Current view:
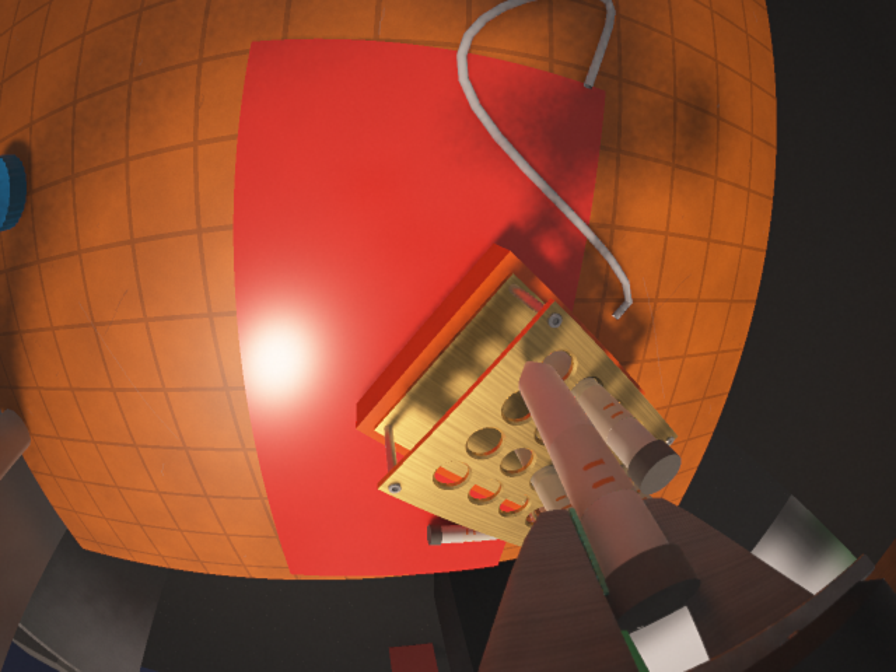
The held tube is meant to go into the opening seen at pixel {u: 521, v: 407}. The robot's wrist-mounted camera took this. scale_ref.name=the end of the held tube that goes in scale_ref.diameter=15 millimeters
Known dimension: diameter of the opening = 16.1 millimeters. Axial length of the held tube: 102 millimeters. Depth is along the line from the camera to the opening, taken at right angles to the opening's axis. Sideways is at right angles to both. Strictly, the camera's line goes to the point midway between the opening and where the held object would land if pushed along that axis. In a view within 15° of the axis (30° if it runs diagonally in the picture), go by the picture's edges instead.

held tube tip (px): [528, 365]
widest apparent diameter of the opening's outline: 38 px
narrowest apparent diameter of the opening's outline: 28 px
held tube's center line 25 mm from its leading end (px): [548, 398]
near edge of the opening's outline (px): [512, 396]
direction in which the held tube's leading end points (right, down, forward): [-0.07, -0.38, 0.92]
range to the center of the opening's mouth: 16.0 cm
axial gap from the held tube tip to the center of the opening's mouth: 3.3 mm
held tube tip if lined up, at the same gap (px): [524, 412]
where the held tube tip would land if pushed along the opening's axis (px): [525, 361]
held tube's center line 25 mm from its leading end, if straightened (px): [556, 398]

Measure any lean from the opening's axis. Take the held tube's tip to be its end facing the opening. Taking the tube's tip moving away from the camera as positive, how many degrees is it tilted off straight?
4°

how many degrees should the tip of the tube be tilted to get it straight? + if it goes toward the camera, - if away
+4°

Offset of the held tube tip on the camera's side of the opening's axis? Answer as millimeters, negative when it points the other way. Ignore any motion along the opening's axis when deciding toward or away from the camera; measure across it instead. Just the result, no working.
18.0

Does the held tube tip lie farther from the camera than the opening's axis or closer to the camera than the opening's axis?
closer

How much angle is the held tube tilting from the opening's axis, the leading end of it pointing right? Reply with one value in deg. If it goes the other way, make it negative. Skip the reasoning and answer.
5

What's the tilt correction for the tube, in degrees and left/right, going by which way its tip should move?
5° left
